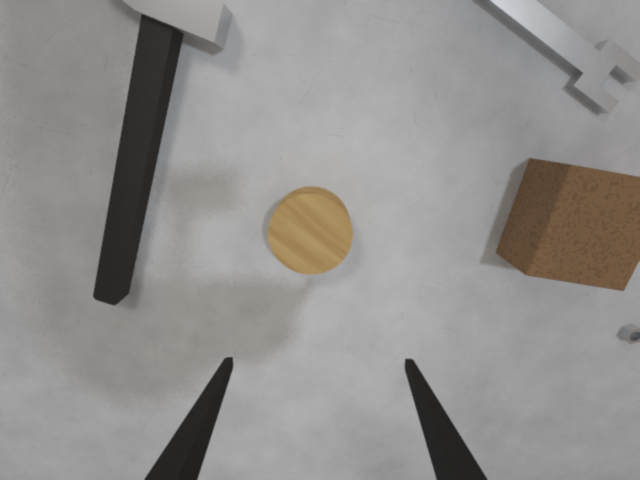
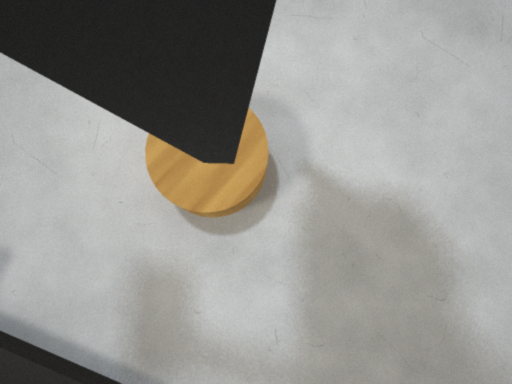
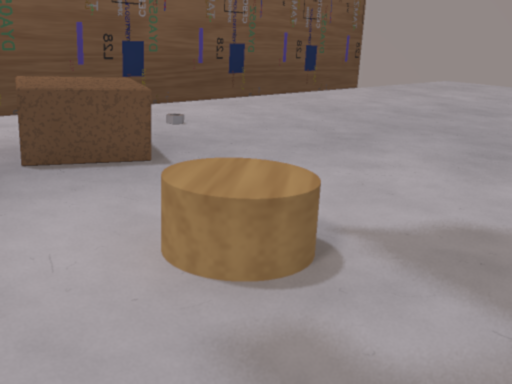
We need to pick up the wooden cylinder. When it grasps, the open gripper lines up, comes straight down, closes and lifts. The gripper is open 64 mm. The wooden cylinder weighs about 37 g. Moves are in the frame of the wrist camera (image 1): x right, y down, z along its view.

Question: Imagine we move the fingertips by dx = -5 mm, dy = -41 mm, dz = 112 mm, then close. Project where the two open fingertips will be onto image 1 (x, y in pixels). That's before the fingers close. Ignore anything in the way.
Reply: (266, 246) and (357, 246)

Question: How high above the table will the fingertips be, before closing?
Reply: 9 mm

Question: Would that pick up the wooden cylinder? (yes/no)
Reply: yes

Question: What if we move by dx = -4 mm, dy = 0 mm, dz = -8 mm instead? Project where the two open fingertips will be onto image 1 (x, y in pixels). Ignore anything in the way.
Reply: (217, 369) and (400, 371)

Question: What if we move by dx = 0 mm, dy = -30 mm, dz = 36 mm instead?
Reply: (252, 271) and (386, 272)

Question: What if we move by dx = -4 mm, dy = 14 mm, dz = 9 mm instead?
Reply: (228, 389) and (388, 390)
